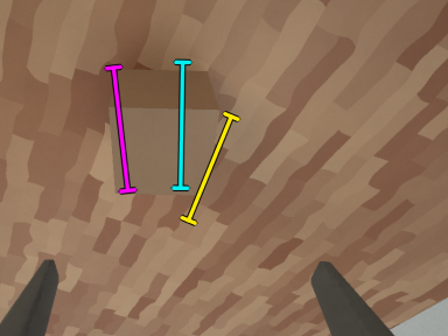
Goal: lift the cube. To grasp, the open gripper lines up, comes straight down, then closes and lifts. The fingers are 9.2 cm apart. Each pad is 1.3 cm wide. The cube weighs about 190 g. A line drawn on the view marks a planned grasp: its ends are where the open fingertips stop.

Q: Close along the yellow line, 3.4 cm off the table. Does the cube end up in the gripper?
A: No.
